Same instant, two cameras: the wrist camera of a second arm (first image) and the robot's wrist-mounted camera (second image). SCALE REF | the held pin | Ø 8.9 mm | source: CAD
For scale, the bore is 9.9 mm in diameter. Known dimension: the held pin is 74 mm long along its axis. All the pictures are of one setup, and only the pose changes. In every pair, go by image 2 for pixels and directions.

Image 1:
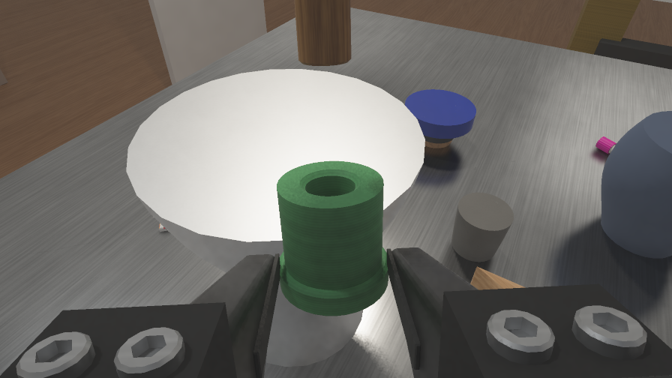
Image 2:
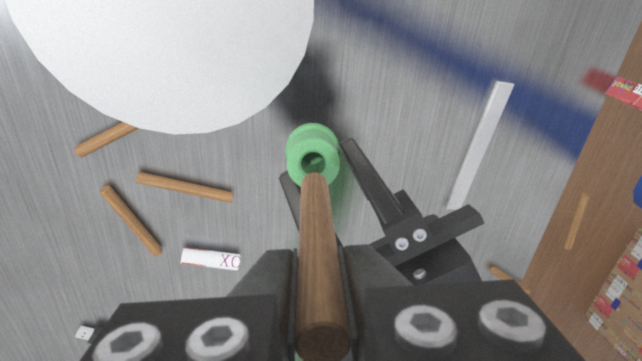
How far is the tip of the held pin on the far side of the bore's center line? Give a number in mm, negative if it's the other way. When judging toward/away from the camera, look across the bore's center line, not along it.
0

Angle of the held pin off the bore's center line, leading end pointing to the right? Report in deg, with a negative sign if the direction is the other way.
0

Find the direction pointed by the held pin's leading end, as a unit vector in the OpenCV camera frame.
[-0.04, -0.33, 0.94]

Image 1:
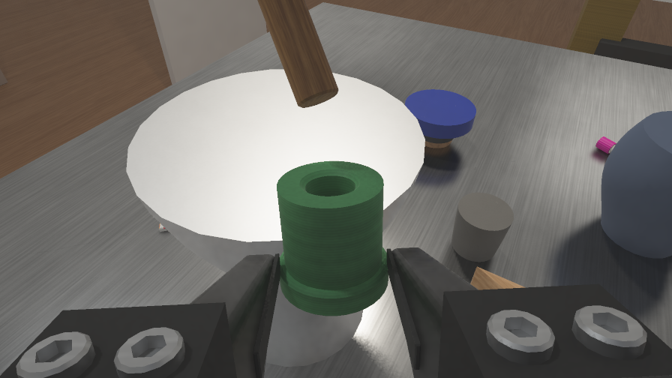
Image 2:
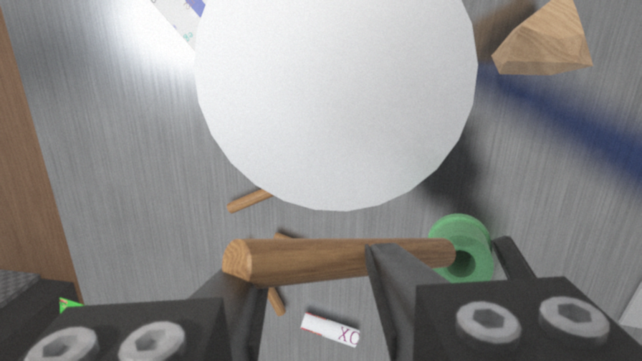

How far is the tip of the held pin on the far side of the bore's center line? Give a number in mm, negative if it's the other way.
-9

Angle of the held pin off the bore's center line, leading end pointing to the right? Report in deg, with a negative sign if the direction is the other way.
27

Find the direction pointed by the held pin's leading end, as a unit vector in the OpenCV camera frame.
[0.70, 0.10, 0.70]
